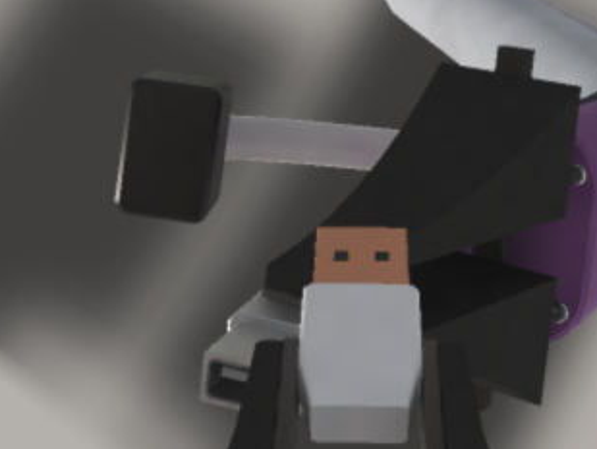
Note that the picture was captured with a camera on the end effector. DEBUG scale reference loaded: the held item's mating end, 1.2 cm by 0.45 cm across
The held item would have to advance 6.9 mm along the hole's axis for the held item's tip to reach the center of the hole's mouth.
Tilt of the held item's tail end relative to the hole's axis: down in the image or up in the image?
down
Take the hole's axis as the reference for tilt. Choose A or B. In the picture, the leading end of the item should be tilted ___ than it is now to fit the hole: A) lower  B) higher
A
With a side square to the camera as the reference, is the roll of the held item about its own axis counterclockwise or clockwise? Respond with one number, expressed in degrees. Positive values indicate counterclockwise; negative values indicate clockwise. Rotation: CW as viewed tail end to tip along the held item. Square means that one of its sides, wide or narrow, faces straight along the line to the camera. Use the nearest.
0
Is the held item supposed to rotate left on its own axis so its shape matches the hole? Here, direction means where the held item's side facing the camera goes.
no
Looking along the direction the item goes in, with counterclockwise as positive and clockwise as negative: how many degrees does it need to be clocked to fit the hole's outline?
-2°
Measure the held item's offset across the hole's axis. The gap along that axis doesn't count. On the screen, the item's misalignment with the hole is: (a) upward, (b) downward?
(a) upward
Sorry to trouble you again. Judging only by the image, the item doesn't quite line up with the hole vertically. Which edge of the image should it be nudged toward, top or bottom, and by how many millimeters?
Bottom, 24.9 mm
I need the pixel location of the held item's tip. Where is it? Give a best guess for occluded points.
(361, 238)
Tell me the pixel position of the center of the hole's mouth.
(249, 386)
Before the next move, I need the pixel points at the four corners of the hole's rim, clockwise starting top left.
(211, 360), (291, 379), (287, 413), (207, 394)
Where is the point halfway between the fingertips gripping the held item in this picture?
(360, 362)
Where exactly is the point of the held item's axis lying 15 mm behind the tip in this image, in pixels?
(360, 323)
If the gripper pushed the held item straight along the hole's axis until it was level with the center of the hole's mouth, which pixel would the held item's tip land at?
(374, 226)
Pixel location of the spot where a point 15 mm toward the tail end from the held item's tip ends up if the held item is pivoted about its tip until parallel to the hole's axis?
(329, 269)
